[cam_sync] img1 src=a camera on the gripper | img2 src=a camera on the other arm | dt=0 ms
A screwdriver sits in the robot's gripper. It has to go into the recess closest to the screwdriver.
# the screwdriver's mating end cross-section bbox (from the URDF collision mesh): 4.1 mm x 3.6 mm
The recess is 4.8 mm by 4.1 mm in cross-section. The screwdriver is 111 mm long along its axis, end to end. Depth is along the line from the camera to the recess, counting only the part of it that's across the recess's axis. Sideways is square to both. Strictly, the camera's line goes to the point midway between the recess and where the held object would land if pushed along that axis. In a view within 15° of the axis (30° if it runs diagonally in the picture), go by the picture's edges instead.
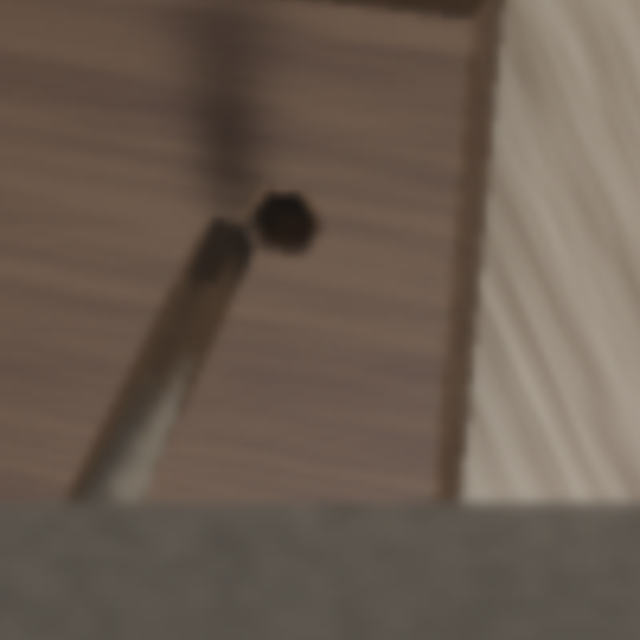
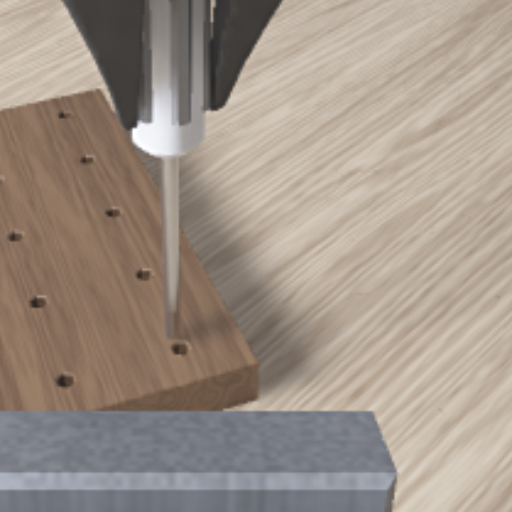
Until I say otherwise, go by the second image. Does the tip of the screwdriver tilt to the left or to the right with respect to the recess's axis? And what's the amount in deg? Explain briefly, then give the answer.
Tip at (172, 334)
50 mm back along its center line: (169, 174)
If it were straight, that would be at (161, 172)
The difference has a component of 7.6 px to the right
At about 4.55 px/mm, that's 7.6 / 4.55 = 1.7 mm
Its tail end leans asin(1.7 / 50) = 2° that way, so its tip points to the left
Answer: left, 2°

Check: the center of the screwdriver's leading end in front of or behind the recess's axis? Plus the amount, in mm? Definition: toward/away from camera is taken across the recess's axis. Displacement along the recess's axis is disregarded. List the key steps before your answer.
The second image: tip at (172, 334), recess at (181, 347)
The first image: tip at (226, 242), recess at (283, 221)
Let g be the gap along the axis, d the offset away from the second image's camera, and s the offset to the right in the second image
s ≈ -2.1 mm
In the second image it looks 3.5 mm out along the axis: 0.7 g + 0.71 d = 3.5
In the first image it looks -2.9 mm across the axis (right is positive): -1.0 d - 0.06 s = -2.9
Solving: g = 1.9 mm, d = 3.0 mm
Answer: behind, 3.0 mm

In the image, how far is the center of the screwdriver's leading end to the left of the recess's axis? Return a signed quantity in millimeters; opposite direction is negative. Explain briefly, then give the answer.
Tip at (172, 334), recess at (181, 347)
Gap along the axis ≈ 2.0 mm
Pushed straight in, it lands at (172, 340)
Its miss has a component of 8.1 px to the left
Scale that way ≈ 3.85 px/mm
Offset = 8.1 / 3.85 = 2.1 mm
Answer: 2.1

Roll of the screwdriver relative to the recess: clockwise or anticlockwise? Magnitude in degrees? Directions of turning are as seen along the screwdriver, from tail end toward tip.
Unclear from this view: somewhere between 28° clockwise and 0°. A closer look or another angle would help.

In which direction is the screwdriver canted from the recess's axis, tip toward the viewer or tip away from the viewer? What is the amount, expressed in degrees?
away, 1°
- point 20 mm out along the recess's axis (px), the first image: (216, 361)
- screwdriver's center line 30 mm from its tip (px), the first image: (125, 455)
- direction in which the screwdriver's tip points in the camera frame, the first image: [0.27, -0.41, 0.87]
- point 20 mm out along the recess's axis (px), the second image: (177, 289)
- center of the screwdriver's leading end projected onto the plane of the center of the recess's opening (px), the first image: (232, 229)
